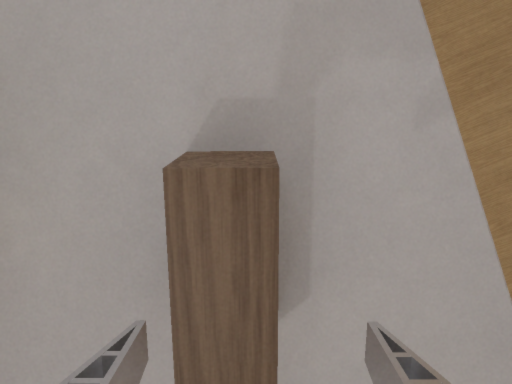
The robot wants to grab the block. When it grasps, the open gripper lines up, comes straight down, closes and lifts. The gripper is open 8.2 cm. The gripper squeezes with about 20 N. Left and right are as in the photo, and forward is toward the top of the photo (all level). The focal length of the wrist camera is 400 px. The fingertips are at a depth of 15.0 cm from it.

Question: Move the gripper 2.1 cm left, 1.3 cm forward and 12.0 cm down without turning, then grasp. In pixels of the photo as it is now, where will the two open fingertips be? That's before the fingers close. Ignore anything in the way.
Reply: (163, 216) and (287, 217)

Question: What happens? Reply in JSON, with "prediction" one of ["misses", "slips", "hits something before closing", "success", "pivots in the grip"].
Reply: {"prediction": "success"}
